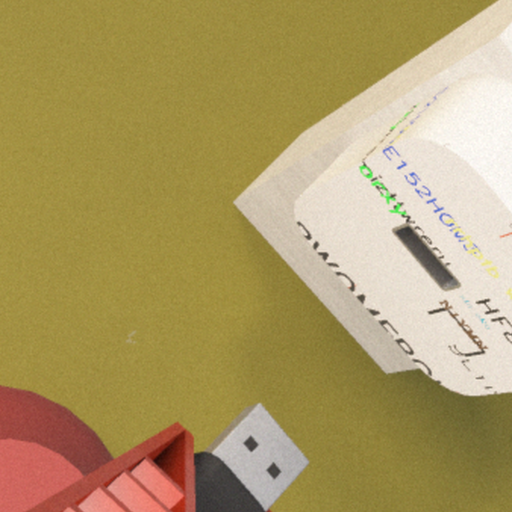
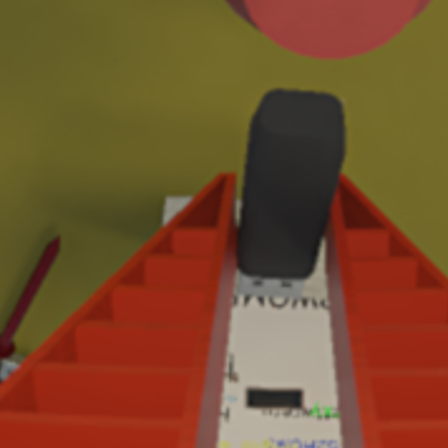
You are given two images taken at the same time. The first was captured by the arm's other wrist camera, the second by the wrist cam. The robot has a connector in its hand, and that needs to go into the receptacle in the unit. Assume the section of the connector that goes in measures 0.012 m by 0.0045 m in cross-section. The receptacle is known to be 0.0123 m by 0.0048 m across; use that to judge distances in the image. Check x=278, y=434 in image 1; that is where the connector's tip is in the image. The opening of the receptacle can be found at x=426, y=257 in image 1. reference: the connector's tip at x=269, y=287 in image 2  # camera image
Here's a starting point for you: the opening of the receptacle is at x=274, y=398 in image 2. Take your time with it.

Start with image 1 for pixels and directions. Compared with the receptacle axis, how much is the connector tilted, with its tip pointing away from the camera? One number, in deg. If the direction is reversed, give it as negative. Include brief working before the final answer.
Tip at x=278, y=434
10 mm back along its center line: x=236, y=479
If it were straight, that would be at x=234, y=482
The difference has a component of 3.1 px closer to the camera
At about 1.63 px/mm, that's 3.1 / 1.63 = 1.9 mm
Its tail end leans asin(1.9 / 10) = 11° that way, so its tip points farther from the camera
Final answer: 11
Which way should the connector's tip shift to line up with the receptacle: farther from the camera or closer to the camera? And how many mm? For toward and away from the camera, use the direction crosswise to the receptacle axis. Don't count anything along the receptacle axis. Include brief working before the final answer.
Image 1: tip at x=278, y=434, receptacle at x=426, y=257
Image 2: tip at x=269, y=287, receptacle at x=274, y=398
Let g be the gap along the axis, d the offset away from image 1's camera, and s the offset to the right in image 1
s ≈ 1.5 mm
In image 1 it looks 33.6 mm out along the axis: 0.88 g + 0.47 d = 33.6
In image 2 it looks 21.1 mm out along the axis: 0.53 g + 0.81 d - 0.26 s = 21.1
Solving: g = 36.9 mm, d = 2.4 mm
Final answer: Closer, 2.4 mm
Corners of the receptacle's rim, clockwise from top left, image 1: x=394, y=231, x=409, y=225, x=459, y=284, x=443, y=288
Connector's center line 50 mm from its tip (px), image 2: x=299, y=129
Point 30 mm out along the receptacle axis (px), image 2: x=279, y=318
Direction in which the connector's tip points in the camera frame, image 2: [-0.13, 0.59, 0.80]
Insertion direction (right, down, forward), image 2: [-0.07, 0.73, 0.68]
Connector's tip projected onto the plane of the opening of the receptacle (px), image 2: x=264, y=390
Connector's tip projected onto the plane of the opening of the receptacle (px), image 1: x=428, y=270
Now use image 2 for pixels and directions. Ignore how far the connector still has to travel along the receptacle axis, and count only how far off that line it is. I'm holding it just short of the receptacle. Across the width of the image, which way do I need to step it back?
To the right.
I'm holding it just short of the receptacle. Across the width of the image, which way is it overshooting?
To the left.
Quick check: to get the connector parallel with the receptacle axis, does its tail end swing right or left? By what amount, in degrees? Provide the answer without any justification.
Left, 4 deg
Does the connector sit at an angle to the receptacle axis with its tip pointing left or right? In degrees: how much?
Left, 4 deg
